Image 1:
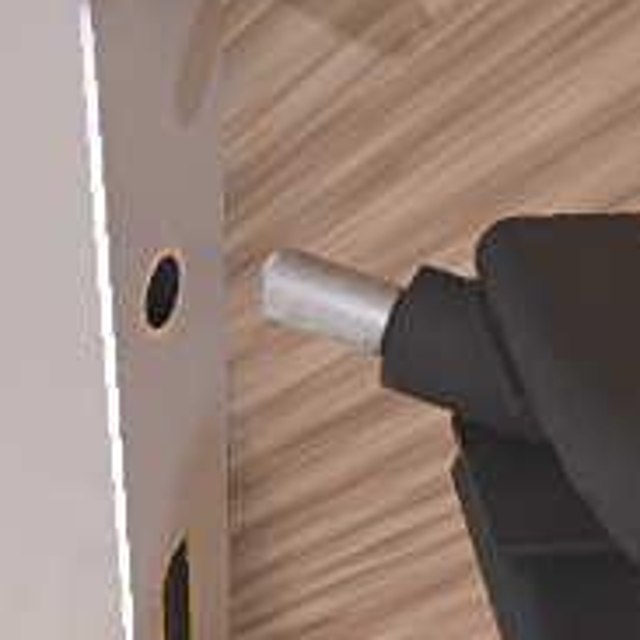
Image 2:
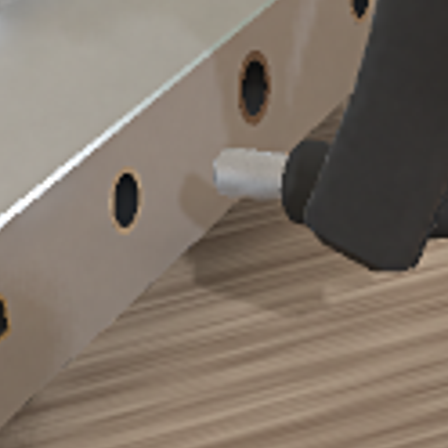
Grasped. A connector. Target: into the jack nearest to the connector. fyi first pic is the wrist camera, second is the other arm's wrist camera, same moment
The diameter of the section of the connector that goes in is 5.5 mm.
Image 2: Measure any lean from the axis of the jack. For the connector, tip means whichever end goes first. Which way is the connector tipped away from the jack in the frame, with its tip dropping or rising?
rising

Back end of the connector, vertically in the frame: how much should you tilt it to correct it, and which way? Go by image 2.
3°, up

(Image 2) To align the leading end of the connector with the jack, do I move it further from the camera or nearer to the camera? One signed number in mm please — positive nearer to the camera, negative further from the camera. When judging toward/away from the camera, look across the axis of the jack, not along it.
3

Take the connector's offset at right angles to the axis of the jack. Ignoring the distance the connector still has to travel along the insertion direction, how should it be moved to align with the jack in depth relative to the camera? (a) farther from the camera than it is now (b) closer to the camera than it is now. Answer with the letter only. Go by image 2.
b

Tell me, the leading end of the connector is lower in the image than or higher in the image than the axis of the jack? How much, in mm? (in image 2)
higher, 4 mm

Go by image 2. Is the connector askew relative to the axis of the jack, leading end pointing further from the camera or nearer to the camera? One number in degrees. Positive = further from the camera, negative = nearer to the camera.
8

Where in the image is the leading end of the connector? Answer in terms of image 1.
[266, 277]

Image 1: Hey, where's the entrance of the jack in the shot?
[162, 292]

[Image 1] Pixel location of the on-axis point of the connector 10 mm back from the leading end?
[390, 321]

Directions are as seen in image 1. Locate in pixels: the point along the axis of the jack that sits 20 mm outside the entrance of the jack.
[396, 344]

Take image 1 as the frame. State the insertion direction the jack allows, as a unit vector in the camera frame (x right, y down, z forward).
[-0.90, -0.22, 0.37]

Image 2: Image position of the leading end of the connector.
[222, 170]

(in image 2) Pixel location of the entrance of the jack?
[125, 200]

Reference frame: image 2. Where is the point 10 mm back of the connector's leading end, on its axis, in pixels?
[296, 180]

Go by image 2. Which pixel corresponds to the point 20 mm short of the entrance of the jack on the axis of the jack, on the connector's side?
[286, 211]

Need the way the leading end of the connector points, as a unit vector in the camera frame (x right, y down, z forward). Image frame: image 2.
[-0.86, -0.14, 0.49]

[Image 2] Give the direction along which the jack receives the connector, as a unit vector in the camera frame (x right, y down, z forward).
[-0.92, -0.08, 0.38]

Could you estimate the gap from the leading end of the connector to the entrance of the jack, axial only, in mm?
10 mm

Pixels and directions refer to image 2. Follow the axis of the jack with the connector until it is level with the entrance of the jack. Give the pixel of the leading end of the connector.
[142, 165]

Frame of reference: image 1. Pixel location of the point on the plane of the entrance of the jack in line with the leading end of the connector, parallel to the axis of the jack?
[147, 252]

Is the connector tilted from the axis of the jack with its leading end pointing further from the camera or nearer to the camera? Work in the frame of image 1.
nearer

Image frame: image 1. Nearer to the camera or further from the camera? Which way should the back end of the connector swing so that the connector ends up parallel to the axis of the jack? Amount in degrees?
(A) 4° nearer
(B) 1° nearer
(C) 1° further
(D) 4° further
A
